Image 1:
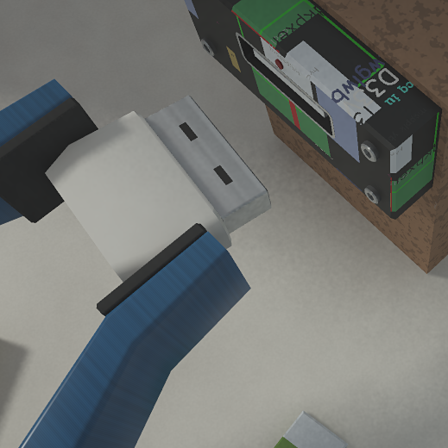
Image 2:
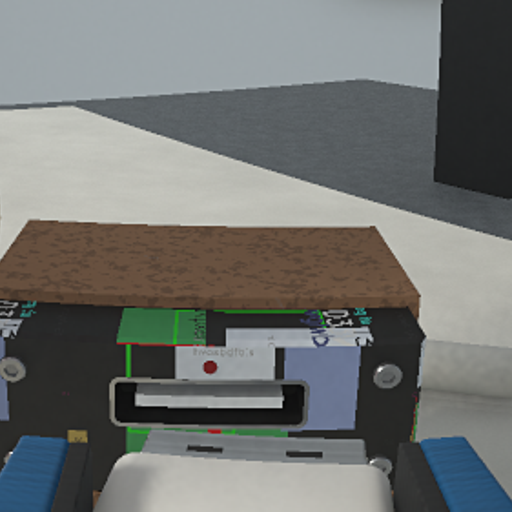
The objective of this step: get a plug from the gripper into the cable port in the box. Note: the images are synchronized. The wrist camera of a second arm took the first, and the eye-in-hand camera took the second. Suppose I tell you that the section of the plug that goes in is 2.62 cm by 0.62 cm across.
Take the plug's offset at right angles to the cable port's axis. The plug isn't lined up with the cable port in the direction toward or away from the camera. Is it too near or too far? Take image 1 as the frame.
Too near
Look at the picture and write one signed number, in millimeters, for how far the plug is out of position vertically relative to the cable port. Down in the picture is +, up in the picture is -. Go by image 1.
+3.1 mm
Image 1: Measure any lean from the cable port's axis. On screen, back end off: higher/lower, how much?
Higher, 8°
